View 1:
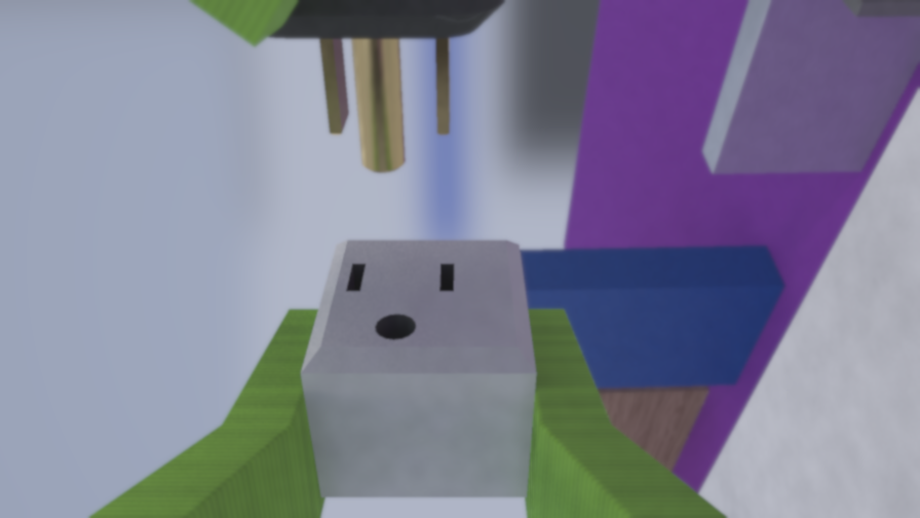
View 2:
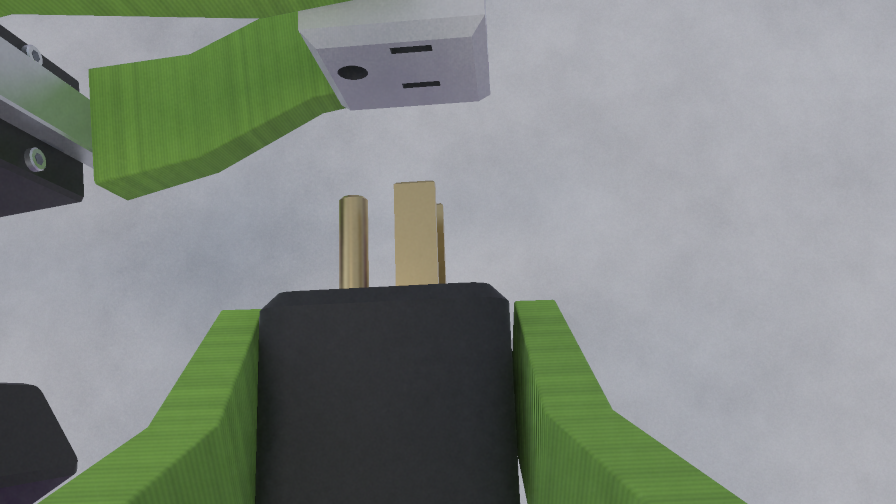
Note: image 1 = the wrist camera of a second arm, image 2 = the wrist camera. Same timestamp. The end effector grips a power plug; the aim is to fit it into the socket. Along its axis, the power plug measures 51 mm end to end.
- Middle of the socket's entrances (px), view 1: (399, 298)
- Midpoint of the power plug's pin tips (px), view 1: (388, 143)
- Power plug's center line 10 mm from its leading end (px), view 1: (383, 57)
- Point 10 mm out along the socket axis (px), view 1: (395, 234)
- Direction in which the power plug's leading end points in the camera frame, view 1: [0.00, 0.84, 0.55]
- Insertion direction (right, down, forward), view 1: [0.00, 0.84, 0.55]
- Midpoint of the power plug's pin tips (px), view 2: (388, 195)
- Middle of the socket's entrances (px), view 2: (386, 70)
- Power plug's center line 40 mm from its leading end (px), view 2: (393, 450)
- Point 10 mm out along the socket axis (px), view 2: (387, 125)
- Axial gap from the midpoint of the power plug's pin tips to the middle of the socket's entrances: 22.4 mm
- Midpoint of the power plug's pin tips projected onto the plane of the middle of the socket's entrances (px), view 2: (386, 69)
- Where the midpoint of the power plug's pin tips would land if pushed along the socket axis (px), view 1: (397, 298)
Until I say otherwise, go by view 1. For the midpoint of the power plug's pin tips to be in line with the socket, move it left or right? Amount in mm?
Right, 0.2 mm
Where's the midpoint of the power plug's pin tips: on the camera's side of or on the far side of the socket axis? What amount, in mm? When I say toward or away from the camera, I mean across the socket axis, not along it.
0.0 mm
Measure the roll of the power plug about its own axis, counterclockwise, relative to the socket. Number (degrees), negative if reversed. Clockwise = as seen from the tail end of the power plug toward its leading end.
0
